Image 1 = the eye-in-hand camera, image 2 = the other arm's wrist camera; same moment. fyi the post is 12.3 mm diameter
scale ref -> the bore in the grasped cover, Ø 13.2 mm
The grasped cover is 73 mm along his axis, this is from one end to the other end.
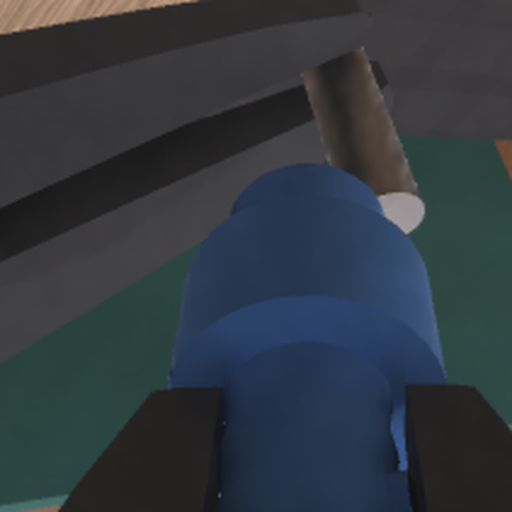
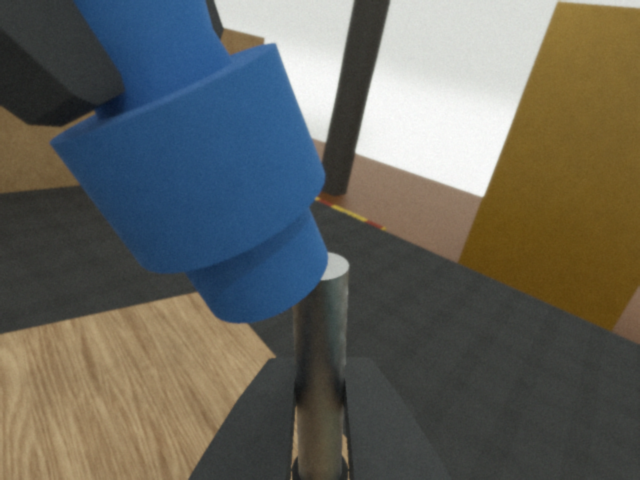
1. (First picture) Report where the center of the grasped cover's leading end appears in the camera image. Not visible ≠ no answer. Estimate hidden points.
(307, 230)

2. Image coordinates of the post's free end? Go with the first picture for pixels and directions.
(387, 218)

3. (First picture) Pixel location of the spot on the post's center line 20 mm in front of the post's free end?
(425, 328)

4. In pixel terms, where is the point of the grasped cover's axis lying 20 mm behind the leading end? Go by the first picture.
(307, 322)

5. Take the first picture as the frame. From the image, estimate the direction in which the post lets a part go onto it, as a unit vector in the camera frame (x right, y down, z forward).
[-0.22, -0.69, 0.68]

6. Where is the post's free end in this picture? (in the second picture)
(320, 265)

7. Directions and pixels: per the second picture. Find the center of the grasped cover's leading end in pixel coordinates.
(268, 276)

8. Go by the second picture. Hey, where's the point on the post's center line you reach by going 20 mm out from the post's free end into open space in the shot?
(320, 173)

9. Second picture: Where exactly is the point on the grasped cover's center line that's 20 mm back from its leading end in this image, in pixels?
(216, 180)

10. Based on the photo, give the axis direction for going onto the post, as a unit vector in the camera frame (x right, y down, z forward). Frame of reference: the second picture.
[0.00, 0.90, 0.43]

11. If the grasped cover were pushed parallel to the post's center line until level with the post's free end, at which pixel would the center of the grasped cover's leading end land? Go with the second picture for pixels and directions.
(269, 295)

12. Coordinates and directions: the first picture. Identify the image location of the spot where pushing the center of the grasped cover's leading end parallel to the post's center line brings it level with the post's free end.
(301, 208)

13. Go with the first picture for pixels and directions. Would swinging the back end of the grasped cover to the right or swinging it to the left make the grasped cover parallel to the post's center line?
right

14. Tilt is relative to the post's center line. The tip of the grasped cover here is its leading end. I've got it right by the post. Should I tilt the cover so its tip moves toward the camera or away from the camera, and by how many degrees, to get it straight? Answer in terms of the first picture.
Tip toward the camera, 19.5°

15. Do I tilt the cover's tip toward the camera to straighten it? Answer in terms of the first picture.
Yes.

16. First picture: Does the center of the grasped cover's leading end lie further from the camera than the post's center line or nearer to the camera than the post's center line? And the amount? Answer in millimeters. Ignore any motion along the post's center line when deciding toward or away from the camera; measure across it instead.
9.0 mm nearer

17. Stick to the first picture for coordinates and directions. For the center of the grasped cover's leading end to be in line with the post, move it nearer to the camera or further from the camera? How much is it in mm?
9.0 mm further

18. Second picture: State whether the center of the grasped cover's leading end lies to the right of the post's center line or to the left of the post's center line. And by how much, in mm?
10.1 mm left

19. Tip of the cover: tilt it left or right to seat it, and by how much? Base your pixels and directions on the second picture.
Left by 20.0°

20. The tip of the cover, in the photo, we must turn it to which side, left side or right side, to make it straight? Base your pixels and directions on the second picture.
left

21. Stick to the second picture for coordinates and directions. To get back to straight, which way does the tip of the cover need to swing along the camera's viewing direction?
Toward the camera

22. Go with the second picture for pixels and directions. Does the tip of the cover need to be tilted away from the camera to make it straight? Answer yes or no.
no
